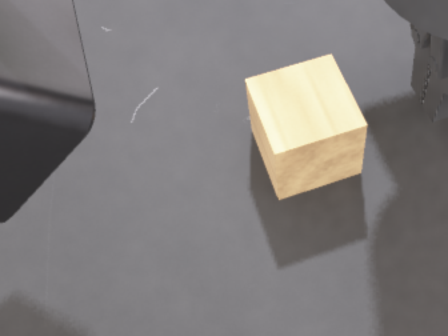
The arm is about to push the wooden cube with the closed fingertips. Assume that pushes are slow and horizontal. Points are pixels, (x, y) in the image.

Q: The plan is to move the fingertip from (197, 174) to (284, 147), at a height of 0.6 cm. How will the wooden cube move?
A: It slides along with almost no turn.
